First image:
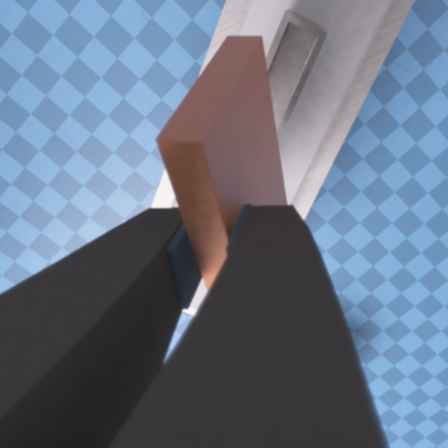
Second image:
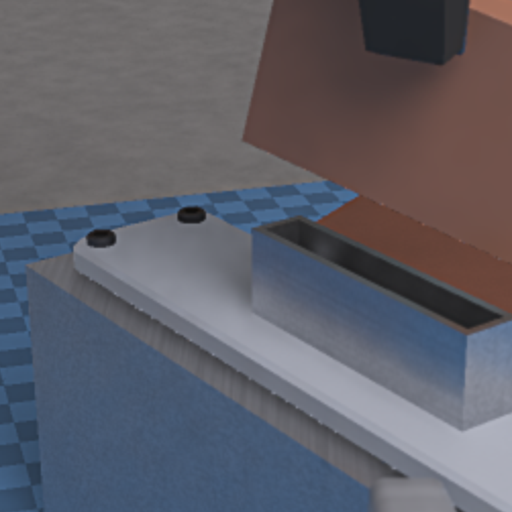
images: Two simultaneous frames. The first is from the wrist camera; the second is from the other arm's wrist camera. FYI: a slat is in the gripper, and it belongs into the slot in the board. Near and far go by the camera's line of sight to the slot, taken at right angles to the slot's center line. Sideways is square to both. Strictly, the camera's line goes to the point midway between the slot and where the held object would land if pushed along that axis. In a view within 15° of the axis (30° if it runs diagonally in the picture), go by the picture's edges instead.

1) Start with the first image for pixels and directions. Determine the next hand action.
Tilt the slat's tail end 20 degrees towards the camera, pivoting on its leading end. Twist it 28 degrees clockwise, as seen from its tail end. Move the slat 2.4 mm left. Then push it straight in.
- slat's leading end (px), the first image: (264, 147)
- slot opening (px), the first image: (260, 129)
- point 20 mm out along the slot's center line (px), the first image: (250, 151)
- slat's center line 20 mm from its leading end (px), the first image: (241, 202)
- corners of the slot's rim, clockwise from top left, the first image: (288, 21), (318, 37), (236, 220), (210, 209)
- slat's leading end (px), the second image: (389, 195)
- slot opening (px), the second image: (376, 269)
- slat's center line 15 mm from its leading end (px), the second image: (414, 117)
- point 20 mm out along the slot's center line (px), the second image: (379, 151)
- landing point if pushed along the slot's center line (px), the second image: (387, 266)
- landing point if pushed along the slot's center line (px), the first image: (269, 133)
